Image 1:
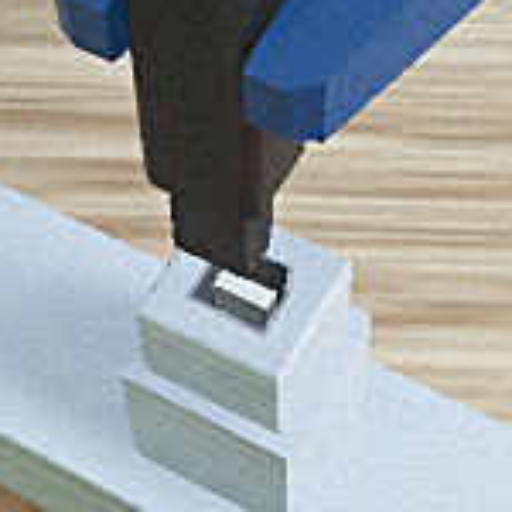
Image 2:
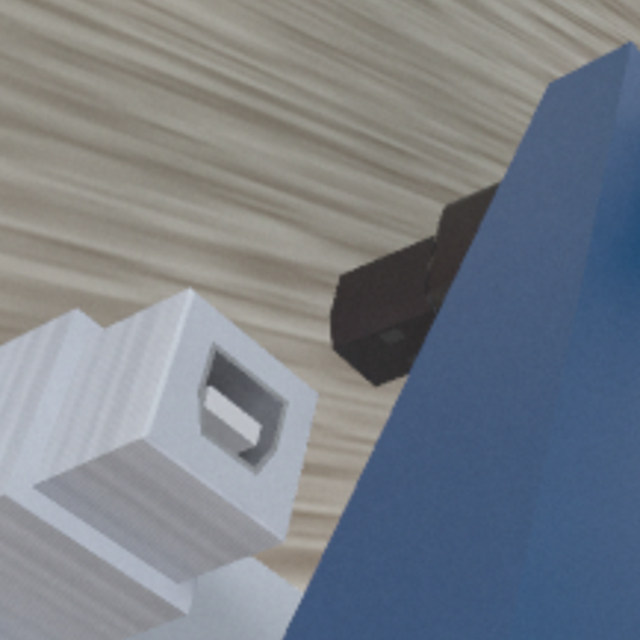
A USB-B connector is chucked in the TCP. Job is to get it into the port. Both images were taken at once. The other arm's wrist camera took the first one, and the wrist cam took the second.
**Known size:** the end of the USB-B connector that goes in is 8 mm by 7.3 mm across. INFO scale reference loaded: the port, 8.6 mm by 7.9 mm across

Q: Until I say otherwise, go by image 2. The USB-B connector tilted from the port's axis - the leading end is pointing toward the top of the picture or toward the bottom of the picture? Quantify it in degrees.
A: up, 1.8°
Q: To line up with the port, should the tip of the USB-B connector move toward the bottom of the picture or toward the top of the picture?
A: down
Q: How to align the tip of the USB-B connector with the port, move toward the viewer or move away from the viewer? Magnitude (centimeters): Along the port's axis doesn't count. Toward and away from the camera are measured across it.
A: toward, 0.20 cm
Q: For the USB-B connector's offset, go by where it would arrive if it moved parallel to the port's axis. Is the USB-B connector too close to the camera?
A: No.
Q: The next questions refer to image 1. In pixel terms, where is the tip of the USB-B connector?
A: [229, 237]
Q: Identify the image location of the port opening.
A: [244, 284]
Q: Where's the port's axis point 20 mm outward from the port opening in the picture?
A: [240, 173]
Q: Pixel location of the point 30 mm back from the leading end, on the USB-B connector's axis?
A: [219, 20]
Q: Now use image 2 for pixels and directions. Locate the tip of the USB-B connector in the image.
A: [359, 335]
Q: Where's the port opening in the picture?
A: [240, 412]
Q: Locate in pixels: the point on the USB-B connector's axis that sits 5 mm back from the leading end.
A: [406, 317]
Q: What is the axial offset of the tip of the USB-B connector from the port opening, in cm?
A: 1.30 cm
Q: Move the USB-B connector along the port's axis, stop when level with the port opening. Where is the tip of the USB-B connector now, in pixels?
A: [245, 386]
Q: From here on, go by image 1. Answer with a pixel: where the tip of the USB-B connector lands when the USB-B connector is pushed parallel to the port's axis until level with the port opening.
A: [233, 305]
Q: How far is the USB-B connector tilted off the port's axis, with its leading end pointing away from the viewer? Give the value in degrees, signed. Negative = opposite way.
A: -2.0
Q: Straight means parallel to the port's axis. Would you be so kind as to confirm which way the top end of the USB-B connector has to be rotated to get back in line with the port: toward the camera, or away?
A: Toward
